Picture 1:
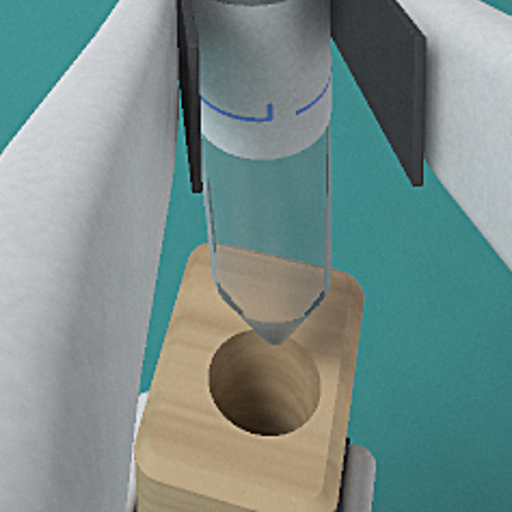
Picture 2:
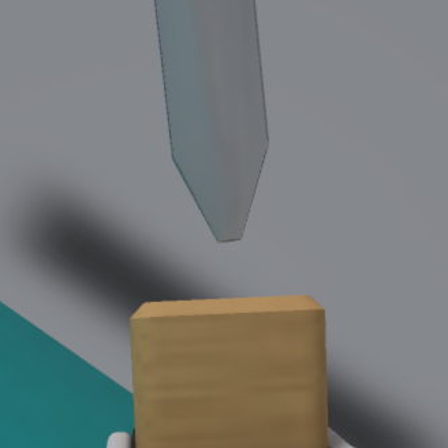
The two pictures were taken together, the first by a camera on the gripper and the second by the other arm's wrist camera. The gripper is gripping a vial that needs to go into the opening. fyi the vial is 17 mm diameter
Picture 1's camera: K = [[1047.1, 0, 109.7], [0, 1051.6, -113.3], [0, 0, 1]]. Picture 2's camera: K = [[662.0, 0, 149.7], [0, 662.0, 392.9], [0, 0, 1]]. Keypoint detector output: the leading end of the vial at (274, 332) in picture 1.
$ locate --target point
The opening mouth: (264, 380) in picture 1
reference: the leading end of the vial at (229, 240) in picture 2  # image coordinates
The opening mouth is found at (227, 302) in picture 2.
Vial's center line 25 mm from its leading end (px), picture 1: (268, 225)
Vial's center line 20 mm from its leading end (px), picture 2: (217, 124)
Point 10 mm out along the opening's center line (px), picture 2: (225, 245)
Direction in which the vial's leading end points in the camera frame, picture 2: [0.12, 0.99, 0.11]
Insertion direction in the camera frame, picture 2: [0.05, 0.99, 0.09]
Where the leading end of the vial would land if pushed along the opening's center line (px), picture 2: (231, 302)
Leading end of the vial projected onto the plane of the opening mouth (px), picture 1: (271, 373)
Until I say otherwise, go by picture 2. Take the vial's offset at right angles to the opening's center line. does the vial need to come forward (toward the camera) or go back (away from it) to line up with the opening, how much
forward, 2 mm
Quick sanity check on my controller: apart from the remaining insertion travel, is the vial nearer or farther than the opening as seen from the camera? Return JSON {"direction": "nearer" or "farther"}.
{"direction": "farther"}
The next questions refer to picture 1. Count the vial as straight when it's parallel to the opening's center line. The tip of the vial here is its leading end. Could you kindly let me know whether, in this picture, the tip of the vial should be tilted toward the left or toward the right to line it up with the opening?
The tip should be tilted toward the left.
